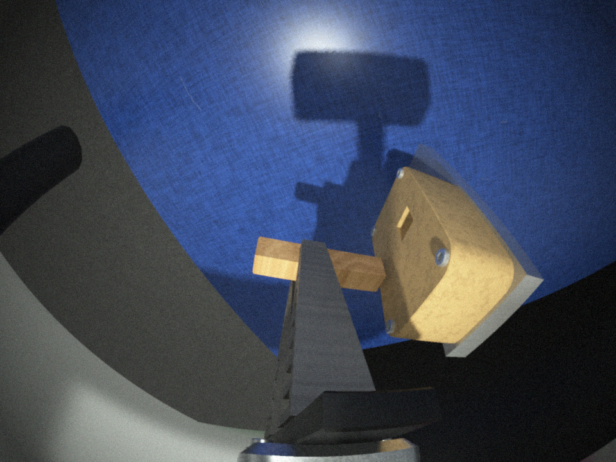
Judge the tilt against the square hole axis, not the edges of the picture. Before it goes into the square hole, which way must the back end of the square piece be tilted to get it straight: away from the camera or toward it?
The back end must be tilted 4° away from the camera.
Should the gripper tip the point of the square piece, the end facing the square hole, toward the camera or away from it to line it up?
Toward the camera
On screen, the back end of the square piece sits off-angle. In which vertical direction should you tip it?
Up
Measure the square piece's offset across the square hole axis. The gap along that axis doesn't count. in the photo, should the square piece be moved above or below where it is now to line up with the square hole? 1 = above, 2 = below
1
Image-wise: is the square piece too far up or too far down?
Too far down
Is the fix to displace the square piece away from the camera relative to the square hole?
No
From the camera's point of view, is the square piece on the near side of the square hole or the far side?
The far side.
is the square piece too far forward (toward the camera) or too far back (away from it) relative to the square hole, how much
too far back, 8.4 mm
